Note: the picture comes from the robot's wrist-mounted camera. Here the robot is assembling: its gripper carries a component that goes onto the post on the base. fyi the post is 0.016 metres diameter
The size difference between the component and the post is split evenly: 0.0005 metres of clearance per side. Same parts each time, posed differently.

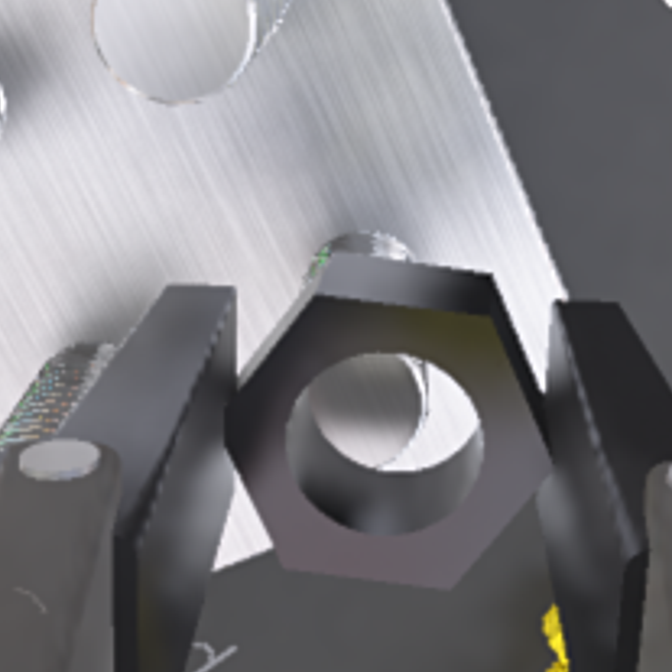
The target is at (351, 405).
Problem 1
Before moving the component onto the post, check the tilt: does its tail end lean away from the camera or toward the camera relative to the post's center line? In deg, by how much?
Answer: 0°
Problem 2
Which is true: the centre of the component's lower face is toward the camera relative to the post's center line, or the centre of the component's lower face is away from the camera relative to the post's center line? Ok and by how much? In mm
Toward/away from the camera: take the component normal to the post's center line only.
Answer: toward, 6 mm
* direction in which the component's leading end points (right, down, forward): [0.00, -0.27, 0.96]

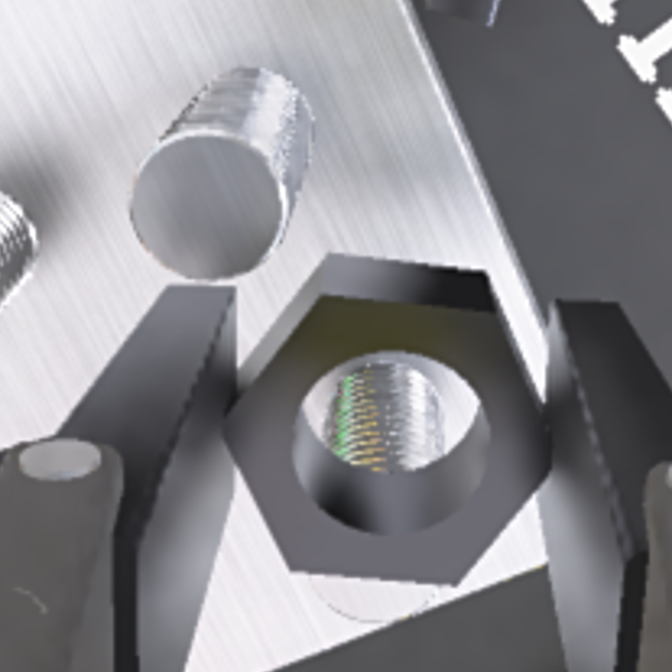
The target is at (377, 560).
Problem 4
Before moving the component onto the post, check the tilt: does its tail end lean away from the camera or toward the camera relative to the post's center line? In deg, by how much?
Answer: toward, 1°
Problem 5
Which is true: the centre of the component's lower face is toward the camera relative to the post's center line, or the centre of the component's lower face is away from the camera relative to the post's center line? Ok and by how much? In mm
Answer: toward, 23 mm
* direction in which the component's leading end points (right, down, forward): [-0.08, -0.26, 0.96]

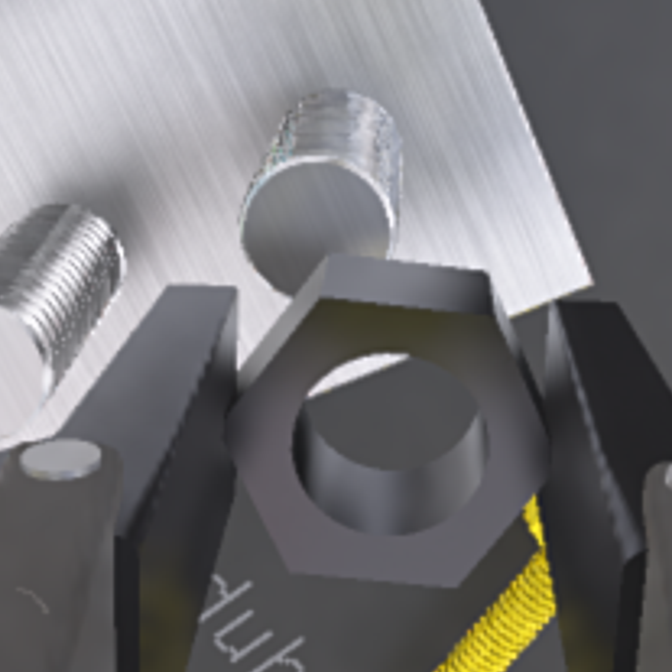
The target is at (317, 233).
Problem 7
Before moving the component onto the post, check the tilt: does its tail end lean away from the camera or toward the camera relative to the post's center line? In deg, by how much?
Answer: 0°
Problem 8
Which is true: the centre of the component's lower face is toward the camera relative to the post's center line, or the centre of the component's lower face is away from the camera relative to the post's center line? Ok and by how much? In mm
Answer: away, 11 mm
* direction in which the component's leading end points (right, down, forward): [-0.06, -0.28, 0.96]

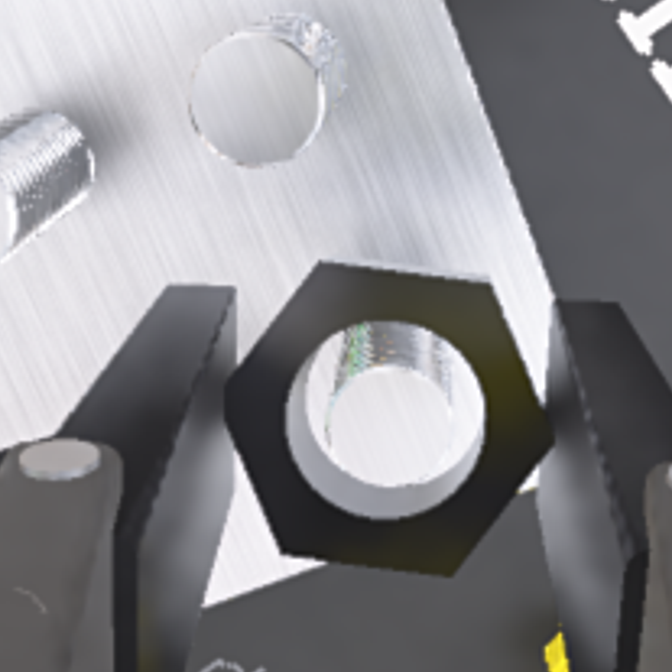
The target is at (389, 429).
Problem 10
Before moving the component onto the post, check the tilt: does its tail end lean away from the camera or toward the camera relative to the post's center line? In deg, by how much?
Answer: toward, 10°
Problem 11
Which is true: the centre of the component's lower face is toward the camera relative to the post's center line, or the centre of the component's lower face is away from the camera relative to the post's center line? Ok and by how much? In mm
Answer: toward, 14 mm
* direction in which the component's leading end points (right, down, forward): [-0.02, -0.04, 1.00]

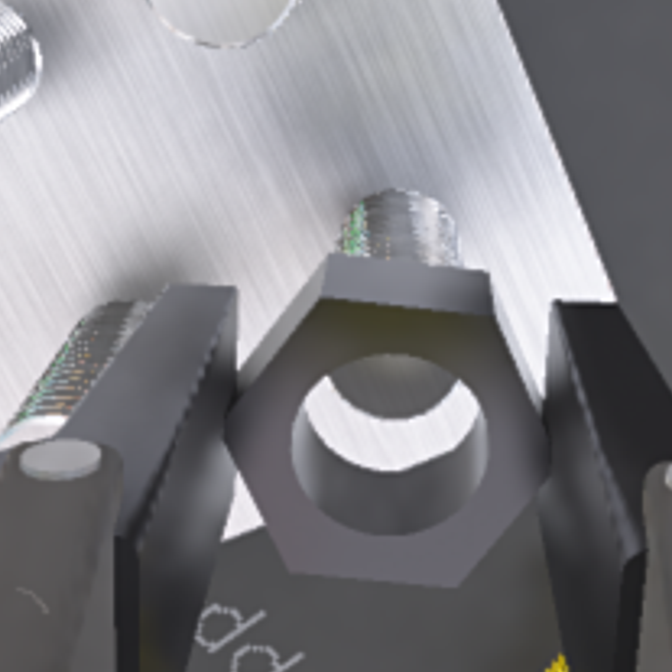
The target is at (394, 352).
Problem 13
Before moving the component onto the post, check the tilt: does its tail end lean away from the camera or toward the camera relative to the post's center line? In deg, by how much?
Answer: 0°
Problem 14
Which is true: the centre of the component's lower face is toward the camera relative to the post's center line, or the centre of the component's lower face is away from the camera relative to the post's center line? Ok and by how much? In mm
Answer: 0 mm
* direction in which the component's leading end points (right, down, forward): [-0.06, -0.28, 0.96]

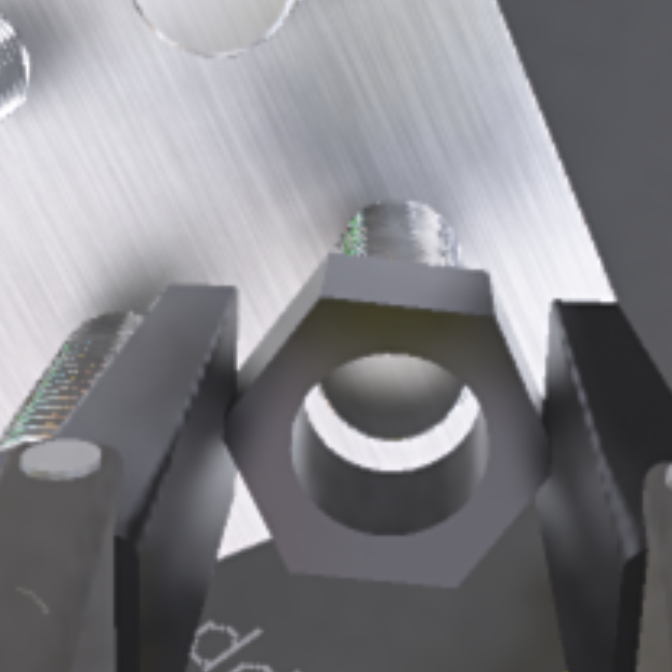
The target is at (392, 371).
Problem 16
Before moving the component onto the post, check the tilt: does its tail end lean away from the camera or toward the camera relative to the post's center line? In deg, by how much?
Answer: 0°
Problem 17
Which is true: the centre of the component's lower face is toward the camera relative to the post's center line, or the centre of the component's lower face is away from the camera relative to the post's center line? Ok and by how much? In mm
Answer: 0 mm
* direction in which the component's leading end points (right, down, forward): [-0.06, -0.28, 0.96]

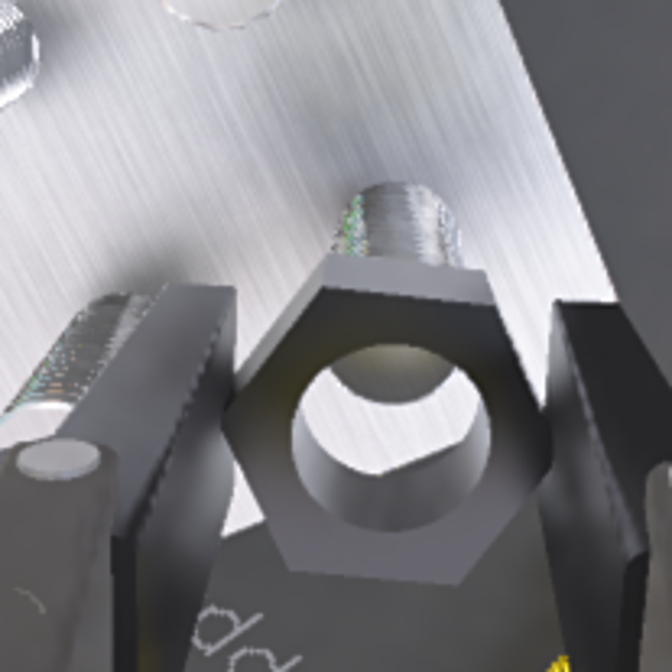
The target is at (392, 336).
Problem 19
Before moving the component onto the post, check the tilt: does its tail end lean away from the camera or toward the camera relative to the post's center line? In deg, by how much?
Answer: toward, 3°
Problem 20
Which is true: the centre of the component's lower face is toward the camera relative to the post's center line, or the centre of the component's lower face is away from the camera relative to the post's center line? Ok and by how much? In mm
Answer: away, 2 mm
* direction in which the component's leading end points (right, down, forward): [-0.09, -0.21, 0.97]

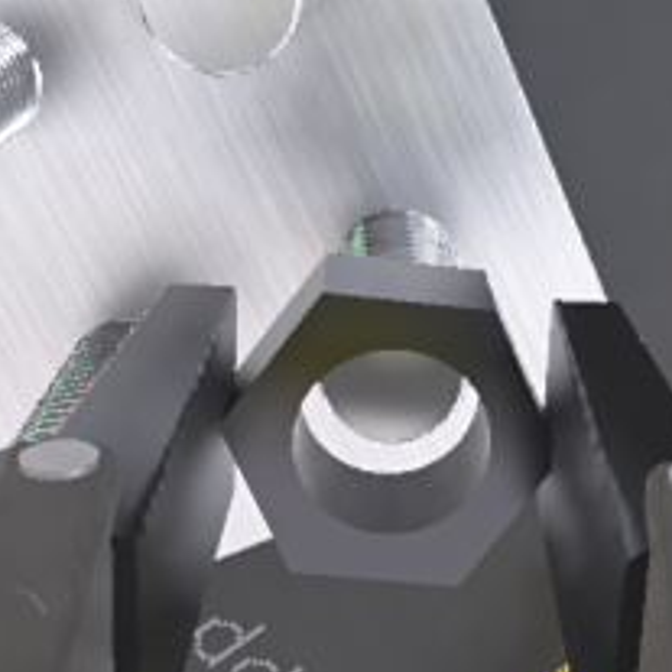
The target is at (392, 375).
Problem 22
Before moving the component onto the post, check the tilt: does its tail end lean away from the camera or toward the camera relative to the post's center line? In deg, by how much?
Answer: toward, 2°
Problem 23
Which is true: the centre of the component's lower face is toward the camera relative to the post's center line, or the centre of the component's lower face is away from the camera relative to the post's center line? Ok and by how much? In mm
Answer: toward, 3 mm
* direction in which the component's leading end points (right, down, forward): [-0.10, -0.25, 0.96]
